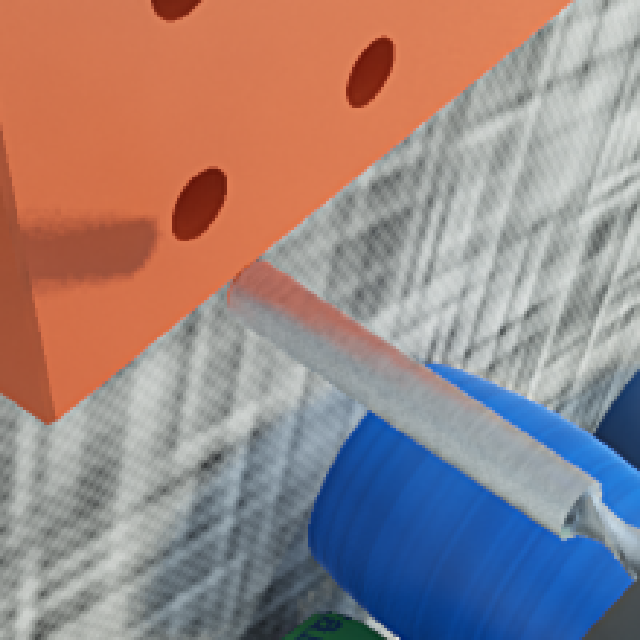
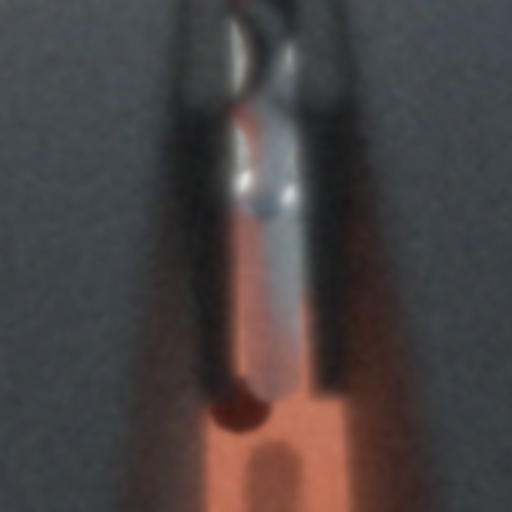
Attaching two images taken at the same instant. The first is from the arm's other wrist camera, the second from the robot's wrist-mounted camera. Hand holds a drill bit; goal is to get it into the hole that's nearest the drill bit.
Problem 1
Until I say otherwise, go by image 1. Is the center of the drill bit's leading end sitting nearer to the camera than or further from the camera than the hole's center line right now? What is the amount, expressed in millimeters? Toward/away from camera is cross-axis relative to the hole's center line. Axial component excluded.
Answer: 0.6 mm further
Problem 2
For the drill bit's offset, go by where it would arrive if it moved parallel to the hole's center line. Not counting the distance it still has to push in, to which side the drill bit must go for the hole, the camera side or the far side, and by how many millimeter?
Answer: To the camera side, 0.6 mm.
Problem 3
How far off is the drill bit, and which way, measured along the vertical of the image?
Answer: 2.5 mm toward the bottom
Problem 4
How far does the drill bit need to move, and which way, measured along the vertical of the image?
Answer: 2.5 mm toward the top
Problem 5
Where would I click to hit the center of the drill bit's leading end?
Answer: (244, 286)
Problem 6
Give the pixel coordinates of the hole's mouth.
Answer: (199, 204)
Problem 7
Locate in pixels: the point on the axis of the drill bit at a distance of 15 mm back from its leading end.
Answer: (456, 428)
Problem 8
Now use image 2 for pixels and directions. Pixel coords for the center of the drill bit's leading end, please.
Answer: (274, 379)
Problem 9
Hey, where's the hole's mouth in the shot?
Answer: (240, 404)
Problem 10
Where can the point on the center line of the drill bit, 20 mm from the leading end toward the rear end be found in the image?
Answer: (268, 224)
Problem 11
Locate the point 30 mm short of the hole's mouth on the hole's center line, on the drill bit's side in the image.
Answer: (223, 165)
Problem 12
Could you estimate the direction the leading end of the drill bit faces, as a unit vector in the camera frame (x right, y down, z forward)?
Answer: [0.03, 0.57, 0.82]
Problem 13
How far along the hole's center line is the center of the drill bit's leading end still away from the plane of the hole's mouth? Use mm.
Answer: 4.5 mm
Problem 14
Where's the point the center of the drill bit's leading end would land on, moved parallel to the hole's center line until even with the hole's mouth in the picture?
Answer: (275, 409)
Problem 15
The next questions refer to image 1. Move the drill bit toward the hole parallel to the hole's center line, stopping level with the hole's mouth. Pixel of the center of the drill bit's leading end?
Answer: (181, 244)
